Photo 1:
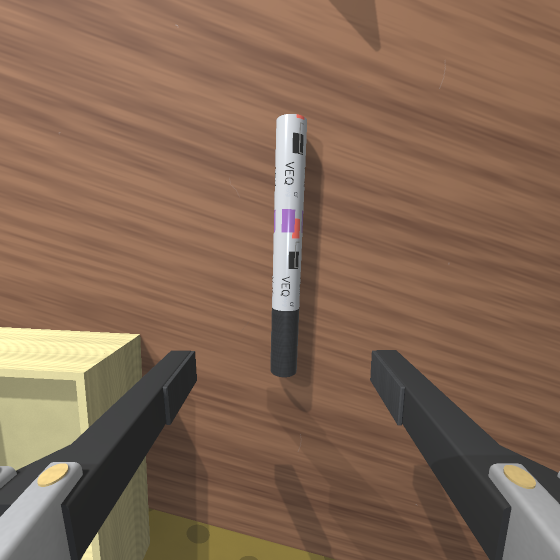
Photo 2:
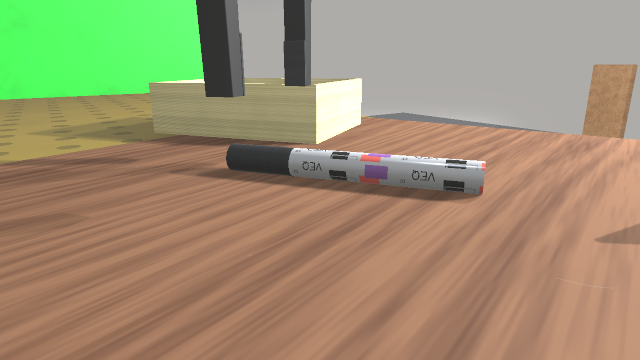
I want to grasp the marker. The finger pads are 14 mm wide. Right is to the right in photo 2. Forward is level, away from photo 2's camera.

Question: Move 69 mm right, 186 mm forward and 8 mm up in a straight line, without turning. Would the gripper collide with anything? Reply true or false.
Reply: false
